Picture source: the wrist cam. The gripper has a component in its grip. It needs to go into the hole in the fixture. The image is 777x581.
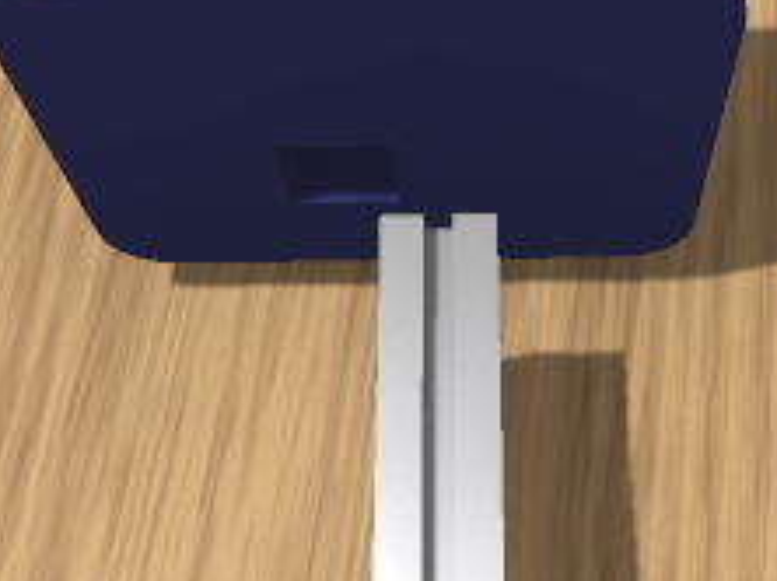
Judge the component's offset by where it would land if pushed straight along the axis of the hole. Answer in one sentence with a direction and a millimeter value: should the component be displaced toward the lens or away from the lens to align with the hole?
It should be displaced 8.0 mm away from the lens.

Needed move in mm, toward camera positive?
-8.0 mm

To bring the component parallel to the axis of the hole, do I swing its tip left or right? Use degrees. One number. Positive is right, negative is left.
0

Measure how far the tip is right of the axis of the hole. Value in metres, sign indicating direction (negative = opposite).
0.0096

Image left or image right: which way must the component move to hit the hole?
Image left

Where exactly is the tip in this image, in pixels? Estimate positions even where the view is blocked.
[441, 240]

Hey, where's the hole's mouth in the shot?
[339, 175]

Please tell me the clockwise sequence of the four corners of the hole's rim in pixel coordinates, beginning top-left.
[275, 147], [391, 145], [399, 201], [291, 203]

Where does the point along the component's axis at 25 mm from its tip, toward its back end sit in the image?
[441, 515]

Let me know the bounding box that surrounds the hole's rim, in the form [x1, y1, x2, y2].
[275, 145, 399, 203]

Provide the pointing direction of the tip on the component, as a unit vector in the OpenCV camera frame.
[0.00, -0.90, 0.44]

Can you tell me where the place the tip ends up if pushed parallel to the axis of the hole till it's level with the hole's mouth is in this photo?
[442, 135]
